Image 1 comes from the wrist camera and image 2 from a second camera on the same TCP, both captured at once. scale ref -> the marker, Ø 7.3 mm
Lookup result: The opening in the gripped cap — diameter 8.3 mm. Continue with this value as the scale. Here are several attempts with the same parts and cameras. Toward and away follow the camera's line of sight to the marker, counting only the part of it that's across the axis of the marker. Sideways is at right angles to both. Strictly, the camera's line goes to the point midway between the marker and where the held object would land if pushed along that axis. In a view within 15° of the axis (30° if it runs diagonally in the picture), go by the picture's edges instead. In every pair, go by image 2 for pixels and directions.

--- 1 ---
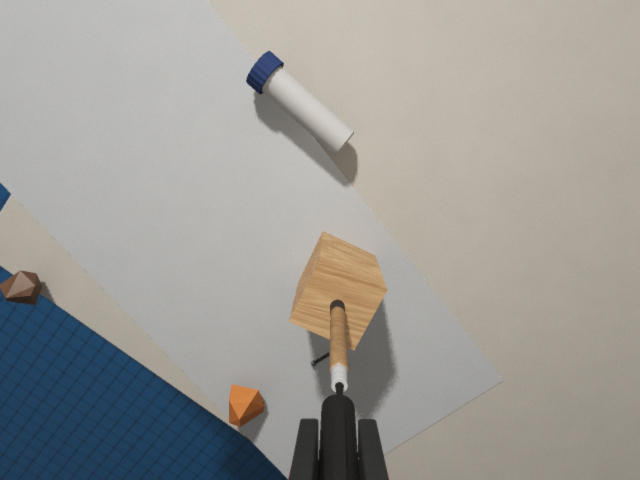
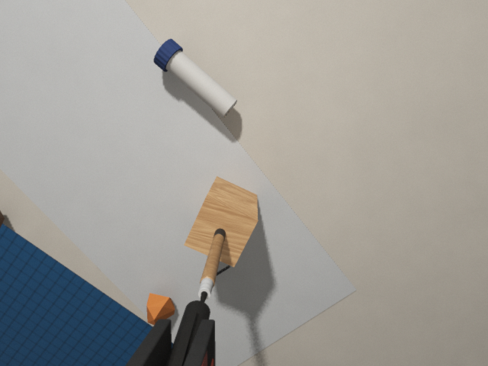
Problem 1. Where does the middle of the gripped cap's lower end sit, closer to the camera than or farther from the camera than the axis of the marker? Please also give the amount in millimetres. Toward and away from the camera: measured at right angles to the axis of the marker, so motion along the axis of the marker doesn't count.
Closer, 0.8 mm
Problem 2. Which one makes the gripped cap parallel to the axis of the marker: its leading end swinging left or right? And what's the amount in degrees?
0°
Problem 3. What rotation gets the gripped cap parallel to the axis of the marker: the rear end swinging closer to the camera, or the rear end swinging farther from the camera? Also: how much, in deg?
Closer, 1°
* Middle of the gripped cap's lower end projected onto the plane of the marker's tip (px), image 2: (200, 300)

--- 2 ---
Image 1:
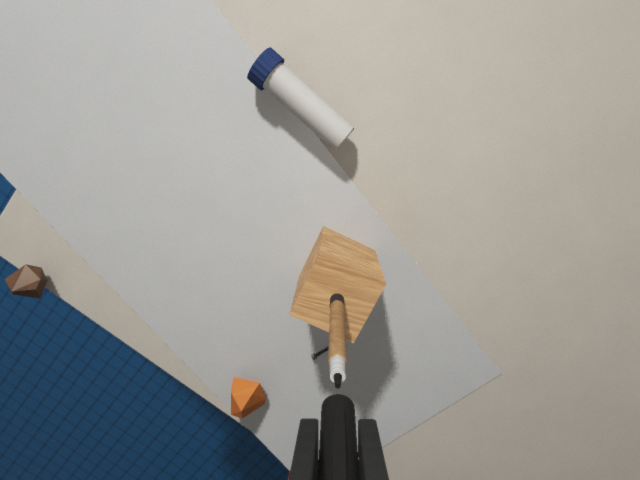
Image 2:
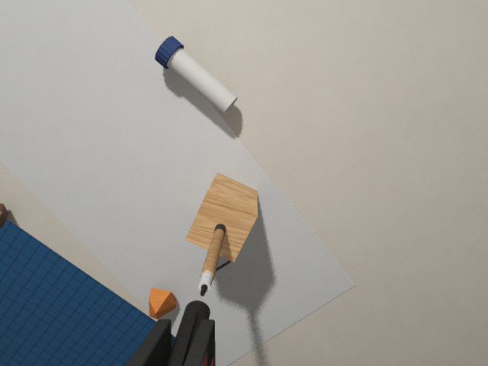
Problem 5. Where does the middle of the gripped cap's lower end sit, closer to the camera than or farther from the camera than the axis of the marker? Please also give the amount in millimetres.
0.0 mm
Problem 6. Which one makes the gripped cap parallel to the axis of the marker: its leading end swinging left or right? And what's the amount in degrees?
0°
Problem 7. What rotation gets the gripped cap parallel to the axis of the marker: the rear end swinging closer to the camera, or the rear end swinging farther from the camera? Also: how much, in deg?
0°
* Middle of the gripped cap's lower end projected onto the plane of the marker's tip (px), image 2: (202, 294)

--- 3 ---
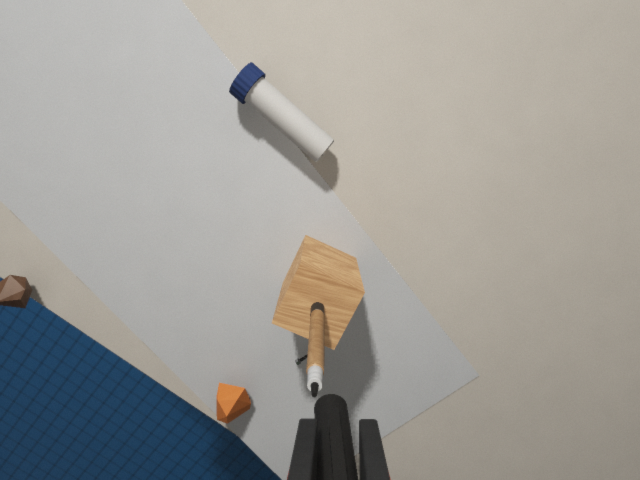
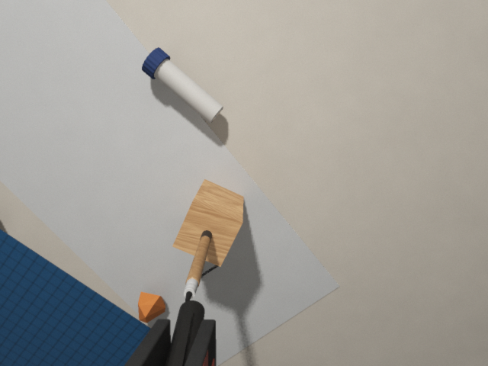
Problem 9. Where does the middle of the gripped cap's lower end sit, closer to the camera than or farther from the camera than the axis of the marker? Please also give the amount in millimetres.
Closer, 10.1 mm
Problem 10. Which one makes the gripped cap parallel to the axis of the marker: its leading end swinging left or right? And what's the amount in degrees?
Right, 3°
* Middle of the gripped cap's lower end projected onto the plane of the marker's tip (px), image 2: (198, 287)

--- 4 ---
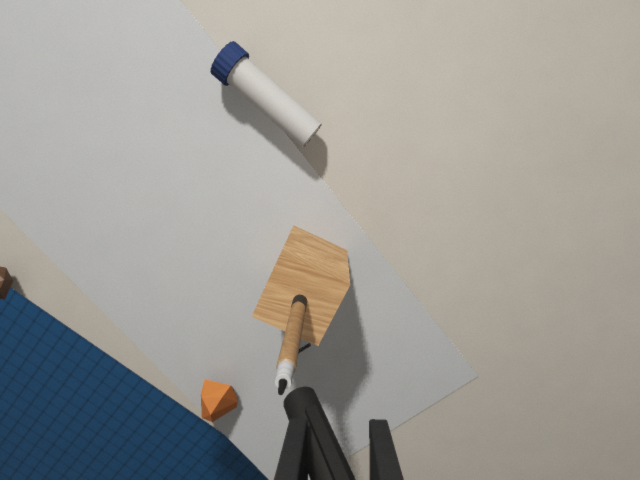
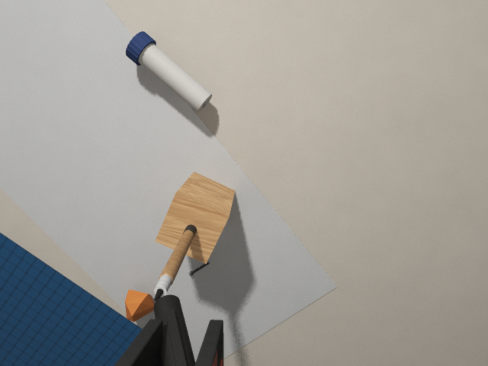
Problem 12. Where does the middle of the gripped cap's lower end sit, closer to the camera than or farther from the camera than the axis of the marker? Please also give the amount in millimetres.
Closer, 6.5 mm
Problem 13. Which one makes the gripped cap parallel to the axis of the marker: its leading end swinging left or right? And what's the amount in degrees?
Right, 27°
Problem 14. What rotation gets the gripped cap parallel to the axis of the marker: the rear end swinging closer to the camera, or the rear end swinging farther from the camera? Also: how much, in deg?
Closer, 2°
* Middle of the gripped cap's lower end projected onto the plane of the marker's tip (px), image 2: (171, 293)

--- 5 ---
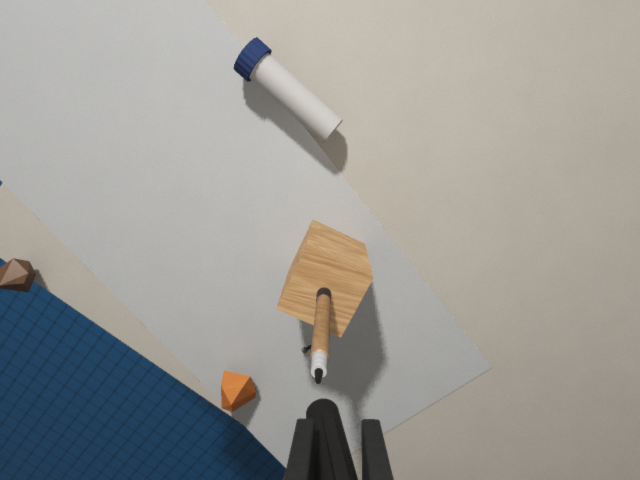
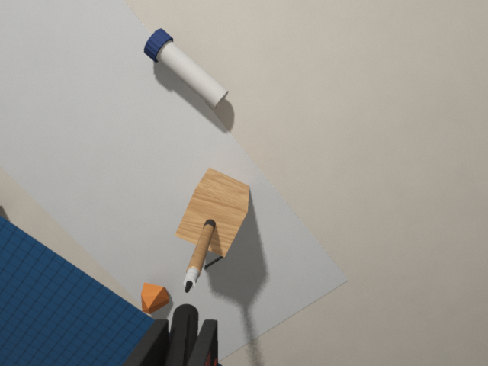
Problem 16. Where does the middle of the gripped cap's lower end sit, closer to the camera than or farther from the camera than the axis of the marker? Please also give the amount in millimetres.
Farther, 3.6 mm
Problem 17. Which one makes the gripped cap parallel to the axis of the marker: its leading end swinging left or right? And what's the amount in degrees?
Right, 7°
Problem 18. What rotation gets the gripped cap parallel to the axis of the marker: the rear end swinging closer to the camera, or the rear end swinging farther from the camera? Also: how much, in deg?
Farther, 8°
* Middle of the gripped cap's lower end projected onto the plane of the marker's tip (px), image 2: (191, 298)
